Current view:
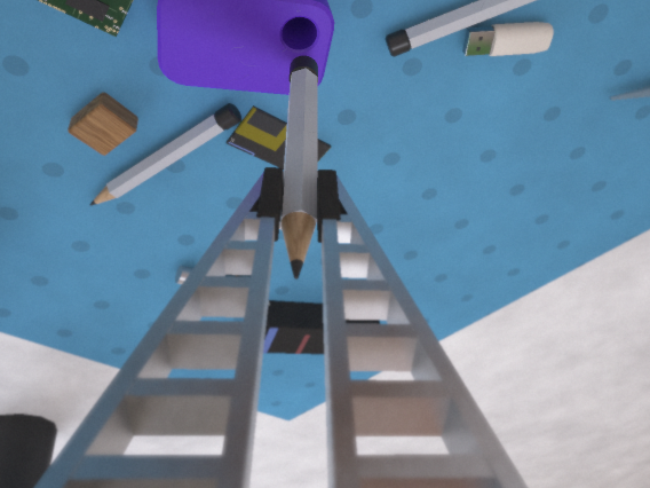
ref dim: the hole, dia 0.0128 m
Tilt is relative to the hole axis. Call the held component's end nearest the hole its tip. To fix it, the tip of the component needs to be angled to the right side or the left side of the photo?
It needs to be angled to the left side.
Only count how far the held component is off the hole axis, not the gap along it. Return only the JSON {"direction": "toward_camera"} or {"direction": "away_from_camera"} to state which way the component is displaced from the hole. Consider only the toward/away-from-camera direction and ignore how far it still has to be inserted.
{"direction": "away_from_camera"}
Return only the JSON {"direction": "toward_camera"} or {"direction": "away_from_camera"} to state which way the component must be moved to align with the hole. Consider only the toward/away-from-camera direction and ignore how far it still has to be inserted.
{"direction": "toward_camera"}
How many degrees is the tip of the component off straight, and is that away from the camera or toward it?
3°, away from the camera
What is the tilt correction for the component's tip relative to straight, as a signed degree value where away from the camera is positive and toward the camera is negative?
-3°
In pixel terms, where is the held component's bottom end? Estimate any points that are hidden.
(304, 67)
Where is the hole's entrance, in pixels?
(299, 34)
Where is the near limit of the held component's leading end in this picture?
(301, 56)
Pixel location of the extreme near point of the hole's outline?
(296, 18)
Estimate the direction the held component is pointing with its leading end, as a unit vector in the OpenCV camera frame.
[-0.03, -0.68, 0.73]
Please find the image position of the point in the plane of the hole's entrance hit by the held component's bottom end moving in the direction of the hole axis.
(301, 53)
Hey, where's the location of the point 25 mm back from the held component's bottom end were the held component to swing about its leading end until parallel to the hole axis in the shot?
(313, 107)
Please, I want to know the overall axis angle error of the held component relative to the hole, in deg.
8
